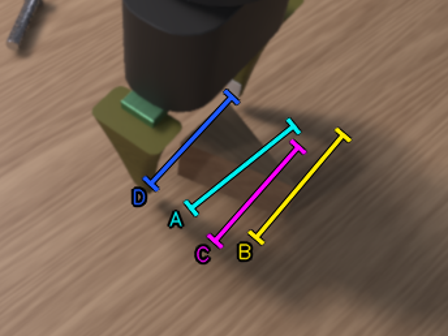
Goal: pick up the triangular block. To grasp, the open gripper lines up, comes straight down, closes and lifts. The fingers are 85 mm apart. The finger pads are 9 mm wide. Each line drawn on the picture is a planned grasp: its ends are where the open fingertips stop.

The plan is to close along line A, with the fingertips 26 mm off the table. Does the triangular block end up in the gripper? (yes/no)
yes
